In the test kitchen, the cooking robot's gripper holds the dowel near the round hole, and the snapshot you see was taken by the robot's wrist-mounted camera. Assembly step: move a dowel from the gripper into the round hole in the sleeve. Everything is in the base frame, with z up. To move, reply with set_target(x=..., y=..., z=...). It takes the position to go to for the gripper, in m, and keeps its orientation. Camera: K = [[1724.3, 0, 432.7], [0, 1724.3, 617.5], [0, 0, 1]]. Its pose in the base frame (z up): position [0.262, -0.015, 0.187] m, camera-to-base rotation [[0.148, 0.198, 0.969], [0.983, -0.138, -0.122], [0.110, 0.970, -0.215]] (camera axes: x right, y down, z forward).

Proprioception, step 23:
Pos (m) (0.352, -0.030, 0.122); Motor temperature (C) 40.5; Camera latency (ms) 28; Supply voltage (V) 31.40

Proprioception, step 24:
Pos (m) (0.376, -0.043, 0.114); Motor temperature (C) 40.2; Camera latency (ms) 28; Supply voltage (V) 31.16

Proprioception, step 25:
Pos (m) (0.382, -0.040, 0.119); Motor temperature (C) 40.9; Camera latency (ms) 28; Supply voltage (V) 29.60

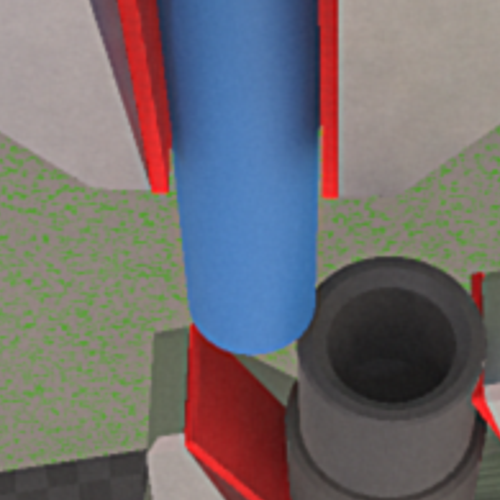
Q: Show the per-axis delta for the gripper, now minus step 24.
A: (0.006, 0.003, 0.005)

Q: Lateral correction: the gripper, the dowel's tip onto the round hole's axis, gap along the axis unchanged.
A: set_target(x=0.384, y=-0.028, z=0.123)
